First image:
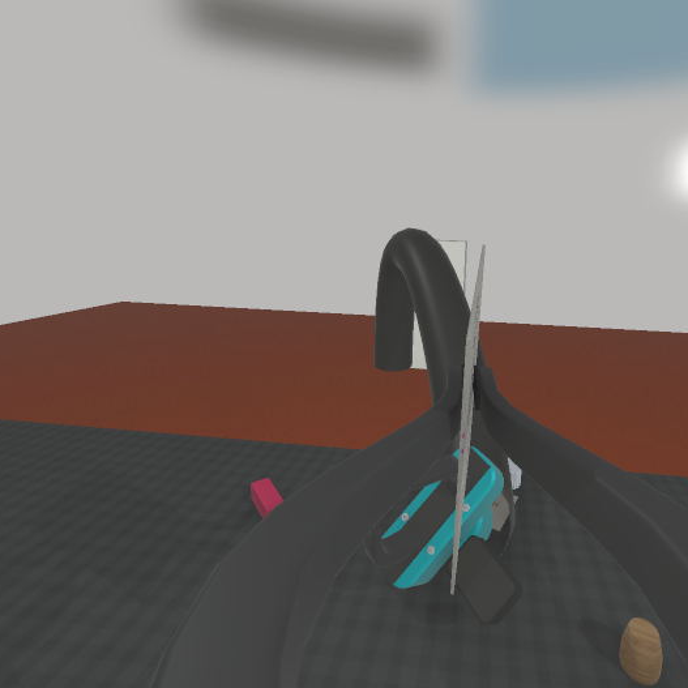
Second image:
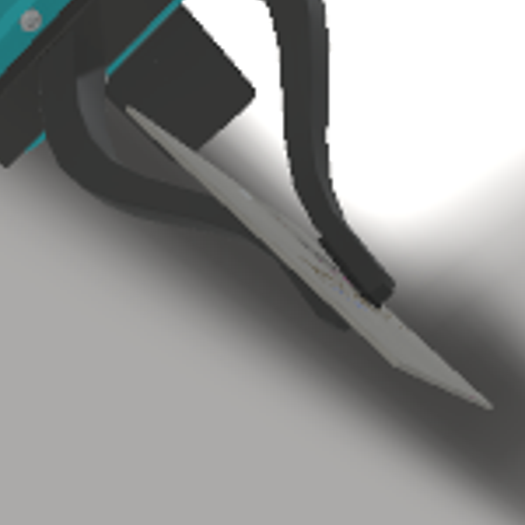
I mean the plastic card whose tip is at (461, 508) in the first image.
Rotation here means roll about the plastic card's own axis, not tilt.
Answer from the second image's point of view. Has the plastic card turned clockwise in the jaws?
no
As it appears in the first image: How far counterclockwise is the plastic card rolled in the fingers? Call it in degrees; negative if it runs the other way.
-7
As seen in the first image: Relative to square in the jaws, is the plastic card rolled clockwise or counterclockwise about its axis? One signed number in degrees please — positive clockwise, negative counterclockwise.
7
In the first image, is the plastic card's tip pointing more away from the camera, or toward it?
away
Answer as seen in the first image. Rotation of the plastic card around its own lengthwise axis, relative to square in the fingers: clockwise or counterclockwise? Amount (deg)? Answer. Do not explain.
7° clockwise
